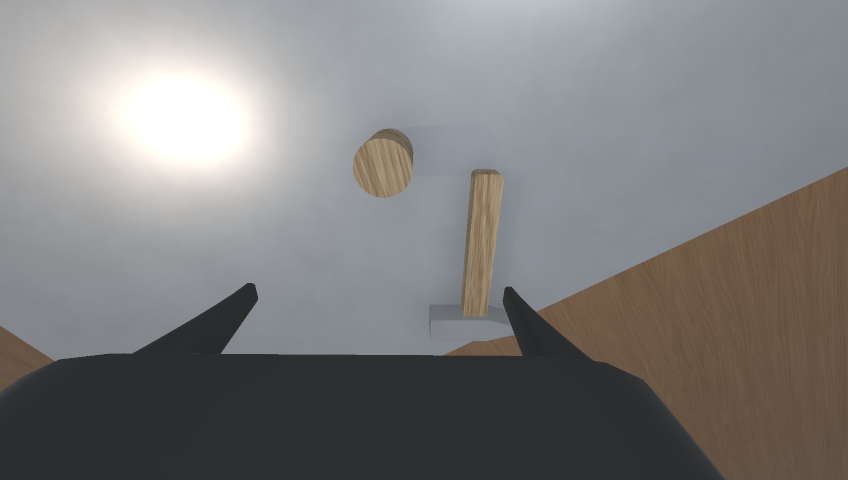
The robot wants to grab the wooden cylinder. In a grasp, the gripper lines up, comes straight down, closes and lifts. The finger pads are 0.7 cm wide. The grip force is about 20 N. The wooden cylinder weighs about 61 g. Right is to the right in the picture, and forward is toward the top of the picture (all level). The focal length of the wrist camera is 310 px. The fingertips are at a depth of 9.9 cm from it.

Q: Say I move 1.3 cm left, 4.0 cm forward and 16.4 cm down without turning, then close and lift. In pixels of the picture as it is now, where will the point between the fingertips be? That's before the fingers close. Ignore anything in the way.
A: [383, 121]

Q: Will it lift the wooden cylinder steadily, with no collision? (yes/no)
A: no

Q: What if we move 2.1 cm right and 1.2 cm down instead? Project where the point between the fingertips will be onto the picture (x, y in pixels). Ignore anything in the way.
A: [444, 272]

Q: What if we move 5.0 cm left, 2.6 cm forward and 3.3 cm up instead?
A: [86, 283]

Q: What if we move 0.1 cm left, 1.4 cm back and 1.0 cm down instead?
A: [383, 309]

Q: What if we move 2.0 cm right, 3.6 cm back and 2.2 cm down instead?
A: [437, 332]
